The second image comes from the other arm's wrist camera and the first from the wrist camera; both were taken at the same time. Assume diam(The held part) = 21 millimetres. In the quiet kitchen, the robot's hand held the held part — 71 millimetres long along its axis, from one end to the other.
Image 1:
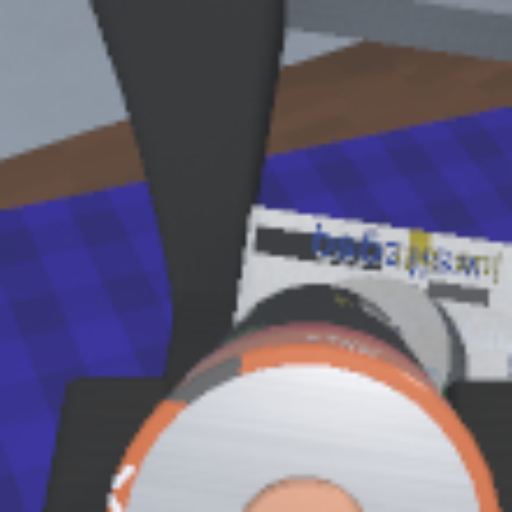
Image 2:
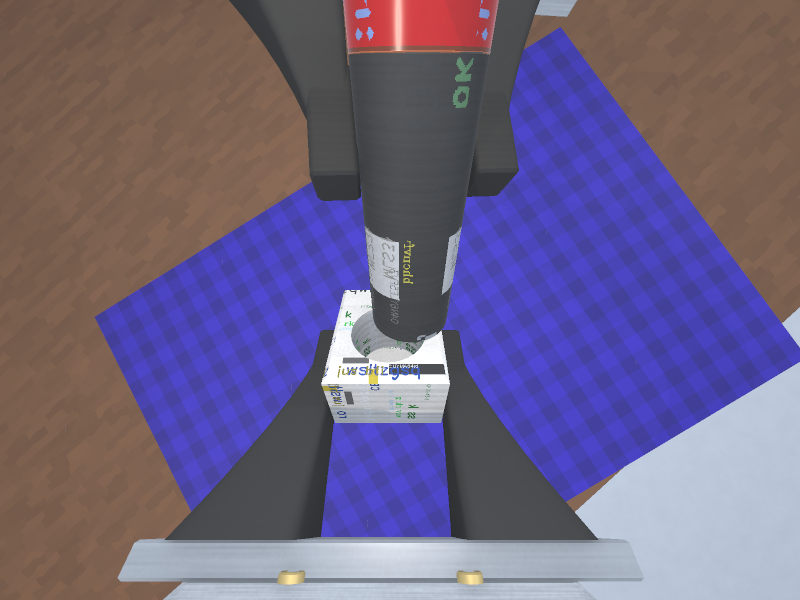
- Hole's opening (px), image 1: (371, 373)
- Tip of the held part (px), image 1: (314, 380)
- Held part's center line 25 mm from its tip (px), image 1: (312, 414)
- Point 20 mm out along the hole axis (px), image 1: (378, 397)
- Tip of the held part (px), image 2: (409, 314)
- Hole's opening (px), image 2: (388, 331)
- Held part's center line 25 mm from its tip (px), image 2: (412, 235)
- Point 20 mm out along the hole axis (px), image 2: (386, 277)
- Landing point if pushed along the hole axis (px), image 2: (409, 329)
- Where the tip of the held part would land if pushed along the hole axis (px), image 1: (315, 373)

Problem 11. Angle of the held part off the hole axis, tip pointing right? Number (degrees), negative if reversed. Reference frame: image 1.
0

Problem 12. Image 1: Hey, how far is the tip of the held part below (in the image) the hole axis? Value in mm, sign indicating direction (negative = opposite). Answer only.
0

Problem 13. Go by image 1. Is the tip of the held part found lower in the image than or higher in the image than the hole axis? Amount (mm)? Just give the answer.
0 mm

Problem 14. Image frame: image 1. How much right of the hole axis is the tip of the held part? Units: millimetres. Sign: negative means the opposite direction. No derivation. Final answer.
-6
